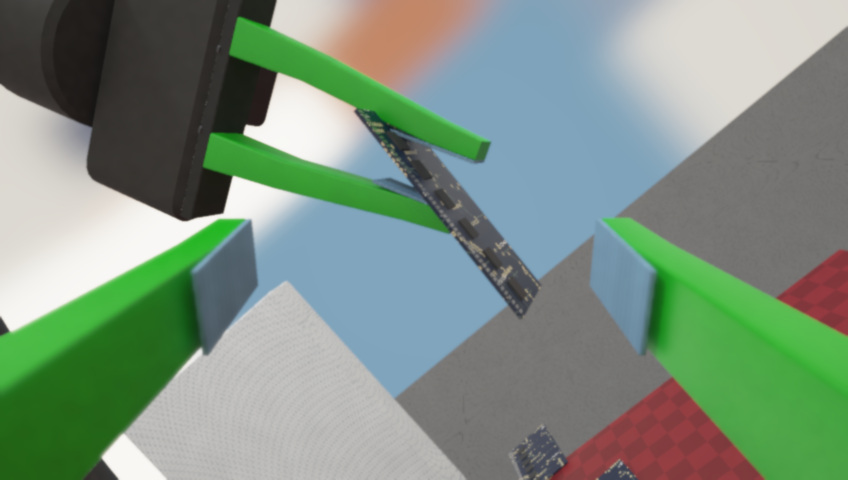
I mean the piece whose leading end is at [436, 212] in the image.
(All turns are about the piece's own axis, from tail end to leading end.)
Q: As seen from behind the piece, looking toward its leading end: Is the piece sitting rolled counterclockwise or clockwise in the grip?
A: counterclockwise
